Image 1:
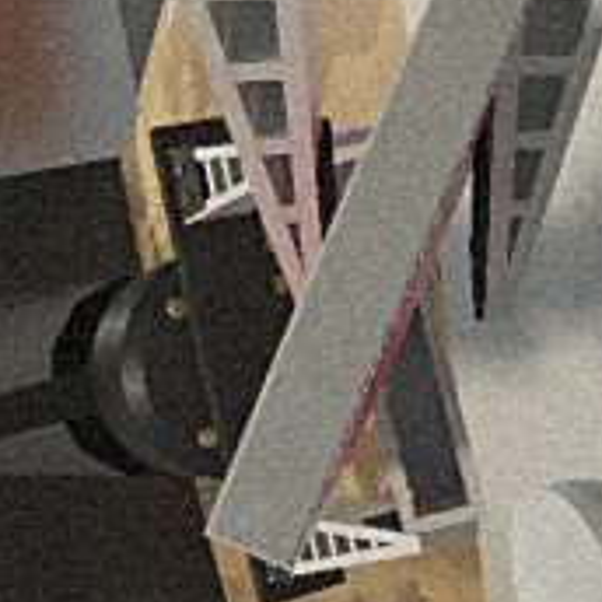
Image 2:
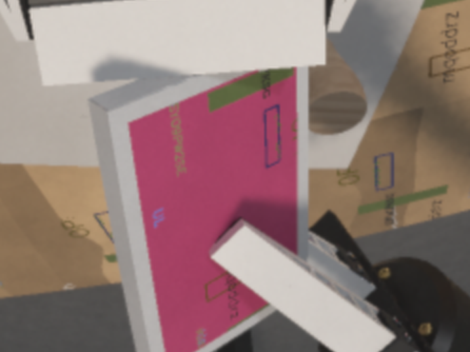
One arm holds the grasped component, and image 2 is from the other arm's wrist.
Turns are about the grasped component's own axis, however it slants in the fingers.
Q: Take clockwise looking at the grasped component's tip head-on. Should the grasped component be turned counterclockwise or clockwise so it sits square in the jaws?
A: clockwise
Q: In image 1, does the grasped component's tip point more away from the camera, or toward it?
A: away
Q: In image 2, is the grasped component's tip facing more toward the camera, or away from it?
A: toward
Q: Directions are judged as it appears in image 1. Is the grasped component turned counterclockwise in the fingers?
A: no
